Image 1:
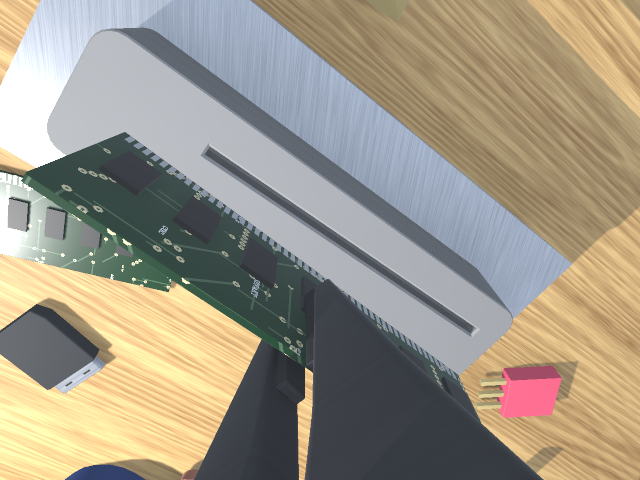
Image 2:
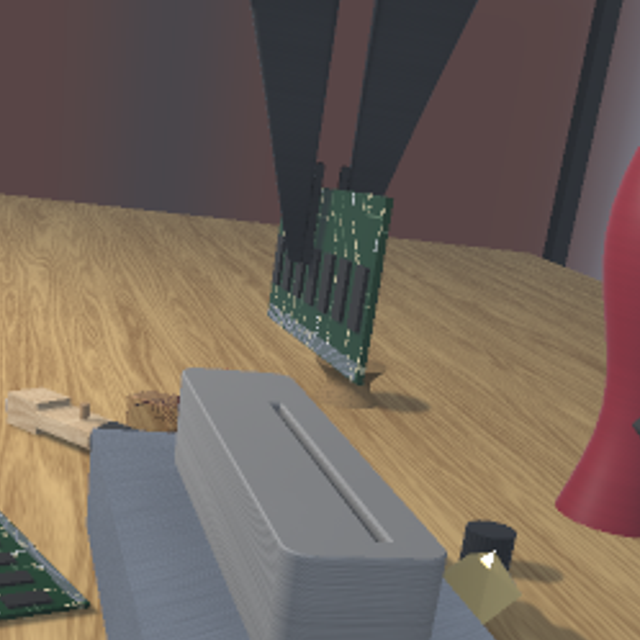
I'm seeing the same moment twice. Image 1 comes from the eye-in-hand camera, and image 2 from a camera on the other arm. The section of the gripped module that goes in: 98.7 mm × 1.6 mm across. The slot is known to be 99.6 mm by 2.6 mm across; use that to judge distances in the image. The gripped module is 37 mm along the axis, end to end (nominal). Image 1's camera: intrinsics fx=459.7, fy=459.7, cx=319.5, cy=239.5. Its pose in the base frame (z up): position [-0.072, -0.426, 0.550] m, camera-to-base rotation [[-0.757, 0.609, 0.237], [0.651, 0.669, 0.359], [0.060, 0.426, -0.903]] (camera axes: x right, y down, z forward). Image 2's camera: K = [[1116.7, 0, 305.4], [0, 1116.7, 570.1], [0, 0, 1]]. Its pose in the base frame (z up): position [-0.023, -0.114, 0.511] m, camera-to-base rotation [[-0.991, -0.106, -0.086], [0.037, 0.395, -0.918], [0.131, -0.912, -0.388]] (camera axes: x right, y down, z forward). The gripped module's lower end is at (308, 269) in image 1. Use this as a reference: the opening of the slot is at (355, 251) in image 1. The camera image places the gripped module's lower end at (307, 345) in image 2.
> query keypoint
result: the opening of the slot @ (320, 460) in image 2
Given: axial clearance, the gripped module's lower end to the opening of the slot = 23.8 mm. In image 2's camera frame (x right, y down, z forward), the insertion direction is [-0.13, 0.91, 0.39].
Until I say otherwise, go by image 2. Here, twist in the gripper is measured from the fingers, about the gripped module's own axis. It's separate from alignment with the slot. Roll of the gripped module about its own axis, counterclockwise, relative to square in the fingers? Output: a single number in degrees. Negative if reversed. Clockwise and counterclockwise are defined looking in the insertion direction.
10
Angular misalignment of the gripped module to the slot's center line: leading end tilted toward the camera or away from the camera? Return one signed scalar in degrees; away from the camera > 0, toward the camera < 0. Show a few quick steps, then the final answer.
If it were straight, the gripped module would be seen about 78° from end-on
It's seen about 83° from end-on
Its back end leans 83 - 78 = 5° away from the camera, so its leading end points toward the camera
=> -5
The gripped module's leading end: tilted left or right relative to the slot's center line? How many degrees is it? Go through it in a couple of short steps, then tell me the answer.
Leading end at (307, 345)
30 mm back along its center line: (326, 217)
If it were straight, that would be at (324, 217)
The difference has a component of 1.8 px right
At about 4.28 px/mm, that's 1.8 / 4.28 = 0.4 mm
Its back end leans asin(0.4 / 30) = 1° that way, so its leading end points left
=> Left, 1°
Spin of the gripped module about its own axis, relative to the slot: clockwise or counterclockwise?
Clockwise
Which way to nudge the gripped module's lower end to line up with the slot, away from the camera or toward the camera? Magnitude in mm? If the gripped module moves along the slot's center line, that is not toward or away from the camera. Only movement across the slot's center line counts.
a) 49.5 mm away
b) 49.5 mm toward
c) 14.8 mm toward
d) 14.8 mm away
c
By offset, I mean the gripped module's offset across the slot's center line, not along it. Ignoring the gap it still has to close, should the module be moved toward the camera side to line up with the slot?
Yes
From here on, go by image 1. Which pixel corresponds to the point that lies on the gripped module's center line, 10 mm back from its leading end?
(309, 289)
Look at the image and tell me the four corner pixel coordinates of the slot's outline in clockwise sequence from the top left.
(215, 150), (473, 327), (468, 332), (209, 158)
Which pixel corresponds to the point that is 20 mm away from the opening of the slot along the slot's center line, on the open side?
(366, 287)
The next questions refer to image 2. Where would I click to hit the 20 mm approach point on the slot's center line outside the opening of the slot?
(332, 378)
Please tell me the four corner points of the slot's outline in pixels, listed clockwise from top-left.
(272, 404), (281, 404), (387, 537), (375, 537)
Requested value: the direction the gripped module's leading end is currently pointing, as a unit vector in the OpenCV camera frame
[-0.15, 0.94, 0.32]
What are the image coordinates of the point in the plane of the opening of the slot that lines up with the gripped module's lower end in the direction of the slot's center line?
(294, 439)
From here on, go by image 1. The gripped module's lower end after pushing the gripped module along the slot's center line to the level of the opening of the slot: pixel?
(305, 228)
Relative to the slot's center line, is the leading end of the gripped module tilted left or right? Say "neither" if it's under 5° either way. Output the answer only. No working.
neither
